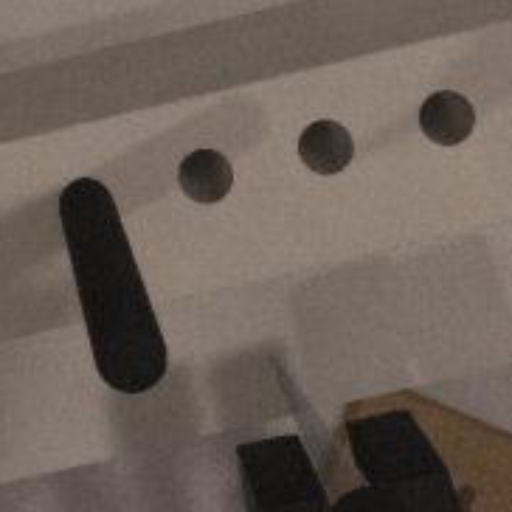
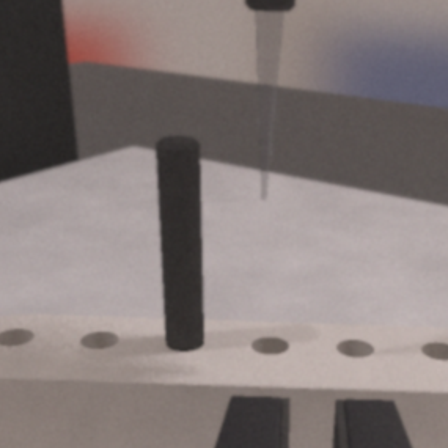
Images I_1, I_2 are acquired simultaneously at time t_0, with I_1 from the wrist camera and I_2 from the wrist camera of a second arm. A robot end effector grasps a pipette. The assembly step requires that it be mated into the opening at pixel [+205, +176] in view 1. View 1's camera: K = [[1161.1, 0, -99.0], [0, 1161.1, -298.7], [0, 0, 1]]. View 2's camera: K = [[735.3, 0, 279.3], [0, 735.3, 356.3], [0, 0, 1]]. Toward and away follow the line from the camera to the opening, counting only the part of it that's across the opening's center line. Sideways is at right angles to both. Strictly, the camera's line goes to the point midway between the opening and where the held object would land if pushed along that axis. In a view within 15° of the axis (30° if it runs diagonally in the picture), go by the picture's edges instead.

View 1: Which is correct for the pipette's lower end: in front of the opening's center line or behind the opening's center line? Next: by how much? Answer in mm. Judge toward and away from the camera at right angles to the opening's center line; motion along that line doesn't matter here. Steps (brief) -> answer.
View 1: tip at (272, 356), opening at (205, 176)
View 2: tip at (263, 199), opening at (270, 345)
Let g be the gap along the axis, d the offset away from view 1's camera, and s the offset to the right in view 1
s ≈ -4.0 mm
In view 1 it looks 21.7 mm out along the axis: 0.4 g + 0.92 d + 0.02 s = 21.7
In view 2 it looks 28.3 mm out along the axis: 0.88 g - 0.46 d + 0.11 s = 28.3
Solving: g = 36.7 mm, d = 7.7 mm
=> behind, 7.7 mm
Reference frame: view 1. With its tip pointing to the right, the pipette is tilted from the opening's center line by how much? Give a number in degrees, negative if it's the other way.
-1
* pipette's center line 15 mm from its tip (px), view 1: (309, 422)
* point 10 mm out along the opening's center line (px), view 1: (220, 201)
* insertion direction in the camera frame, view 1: [0.04, 0.03, 1.00]
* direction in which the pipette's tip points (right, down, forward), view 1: [0.04, 0.06, 1.00]
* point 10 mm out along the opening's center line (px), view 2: (271, 305)
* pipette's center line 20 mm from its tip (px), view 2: (267, 91)
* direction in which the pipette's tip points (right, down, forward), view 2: [-0.04, 0.89, 0.45]
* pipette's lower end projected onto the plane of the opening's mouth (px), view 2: (260, 363)
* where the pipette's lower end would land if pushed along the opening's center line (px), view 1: (207, 232)
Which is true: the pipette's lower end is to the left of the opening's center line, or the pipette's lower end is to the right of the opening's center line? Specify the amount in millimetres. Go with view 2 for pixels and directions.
left, 2.1 mm
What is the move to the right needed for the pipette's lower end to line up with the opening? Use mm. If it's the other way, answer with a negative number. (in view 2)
2.1
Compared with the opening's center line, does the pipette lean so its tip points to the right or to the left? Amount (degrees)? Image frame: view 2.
left, 1°
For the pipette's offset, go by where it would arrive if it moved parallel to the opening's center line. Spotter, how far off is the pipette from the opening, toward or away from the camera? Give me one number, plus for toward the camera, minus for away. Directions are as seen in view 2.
+8.5 mm
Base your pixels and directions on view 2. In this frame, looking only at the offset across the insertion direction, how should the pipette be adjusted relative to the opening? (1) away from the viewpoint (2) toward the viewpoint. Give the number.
1
